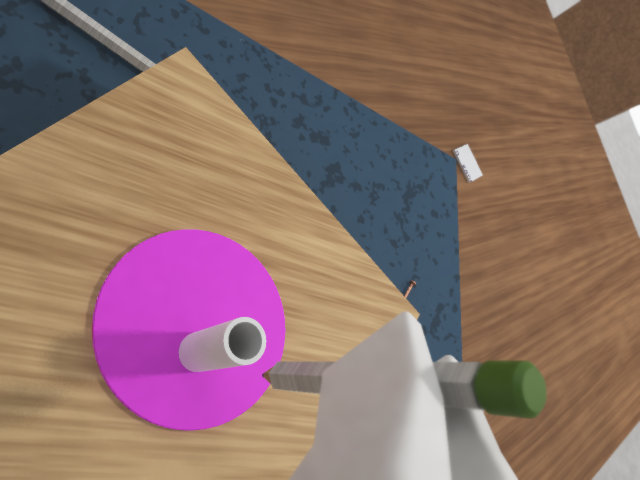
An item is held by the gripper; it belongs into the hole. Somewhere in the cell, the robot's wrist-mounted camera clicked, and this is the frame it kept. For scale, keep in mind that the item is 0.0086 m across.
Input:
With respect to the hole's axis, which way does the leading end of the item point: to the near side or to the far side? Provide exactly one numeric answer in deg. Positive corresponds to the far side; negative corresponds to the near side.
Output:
1

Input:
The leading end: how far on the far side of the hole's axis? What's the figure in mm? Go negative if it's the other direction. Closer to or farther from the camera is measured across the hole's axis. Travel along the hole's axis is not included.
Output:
2

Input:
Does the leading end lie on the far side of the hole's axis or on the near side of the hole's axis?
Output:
Far side

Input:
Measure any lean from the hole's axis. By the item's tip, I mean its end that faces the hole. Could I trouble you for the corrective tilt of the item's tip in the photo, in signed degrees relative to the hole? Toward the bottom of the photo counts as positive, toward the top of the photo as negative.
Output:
+4°

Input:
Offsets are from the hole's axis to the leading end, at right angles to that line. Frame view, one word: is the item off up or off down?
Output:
down
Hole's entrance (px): (245, 340)
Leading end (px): (263, 375)
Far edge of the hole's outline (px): (261, 338)
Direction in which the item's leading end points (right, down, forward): [-0.58, 0.20, 0.79]
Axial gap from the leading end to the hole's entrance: 4 mm
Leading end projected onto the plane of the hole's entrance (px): (256, 375)
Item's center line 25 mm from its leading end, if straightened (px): (310, 370)
